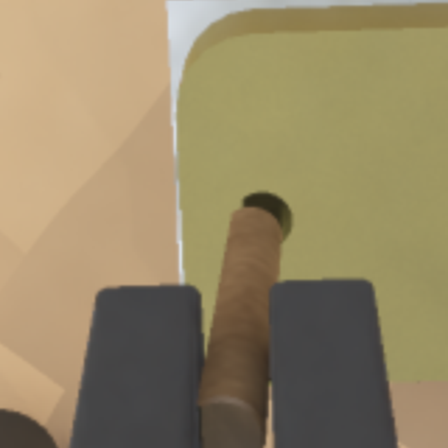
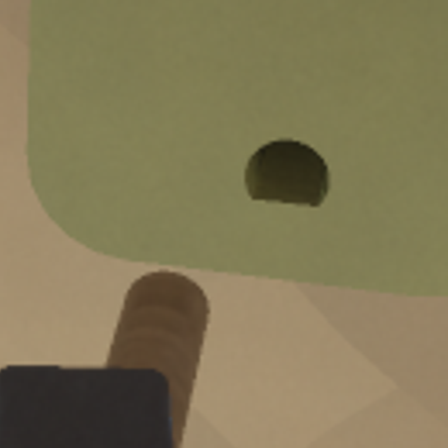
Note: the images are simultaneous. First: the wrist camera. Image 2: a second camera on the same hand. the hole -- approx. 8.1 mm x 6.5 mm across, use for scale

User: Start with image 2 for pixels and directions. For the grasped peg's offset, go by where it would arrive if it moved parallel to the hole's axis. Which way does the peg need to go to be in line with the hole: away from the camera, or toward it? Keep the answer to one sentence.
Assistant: It needs to go toward the camera.

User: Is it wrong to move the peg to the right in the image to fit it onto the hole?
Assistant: No
